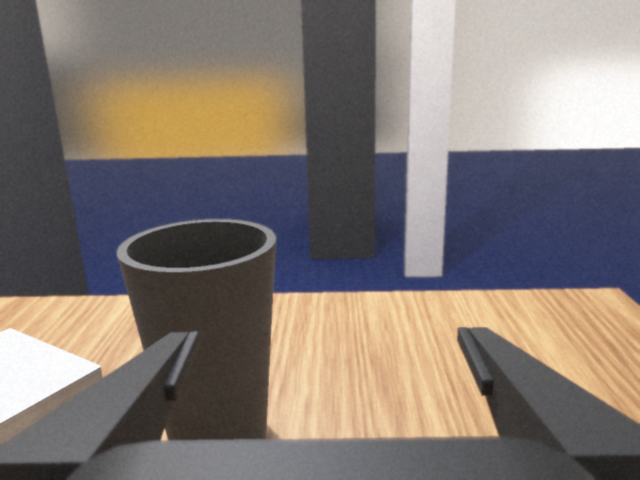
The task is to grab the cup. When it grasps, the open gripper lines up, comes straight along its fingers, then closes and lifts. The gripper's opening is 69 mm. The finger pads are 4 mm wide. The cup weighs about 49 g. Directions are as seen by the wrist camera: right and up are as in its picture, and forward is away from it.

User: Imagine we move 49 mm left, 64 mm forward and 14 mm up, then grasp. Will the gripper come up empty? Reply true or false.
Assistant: false
